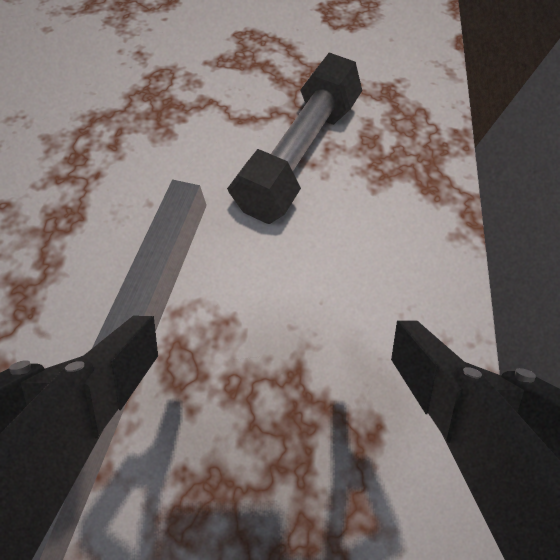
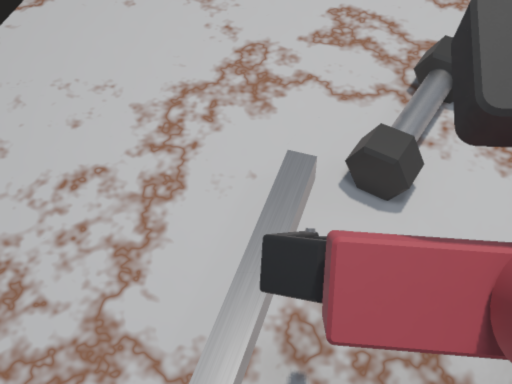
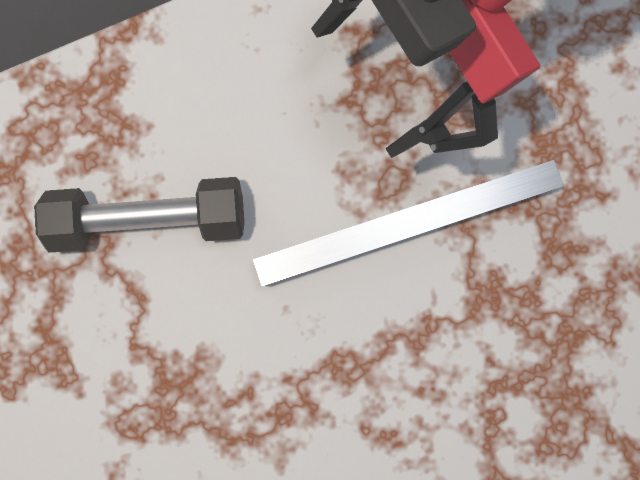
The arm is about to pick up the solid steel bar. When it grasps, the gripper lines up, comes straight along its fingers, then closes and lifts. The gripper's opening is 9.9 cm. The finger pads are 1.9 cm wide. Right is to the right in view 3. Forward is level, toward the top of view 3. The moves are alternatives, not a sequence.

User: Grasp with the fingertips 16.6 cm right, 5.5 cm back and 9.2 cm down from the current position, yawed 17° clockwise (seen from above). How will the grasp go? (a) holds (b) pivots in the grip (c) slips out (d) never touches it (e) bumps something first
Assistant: b

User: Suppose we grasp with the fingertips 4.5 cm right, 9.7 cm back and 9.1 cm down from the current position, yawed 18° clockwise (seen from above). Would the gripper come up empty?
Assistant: No.

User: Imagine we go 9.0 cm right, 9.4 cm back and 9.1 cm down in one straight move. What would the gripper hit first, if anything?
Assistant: Nothing

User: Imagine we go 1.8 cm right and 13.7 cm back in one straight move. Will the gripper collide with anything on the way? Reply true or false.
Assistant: false
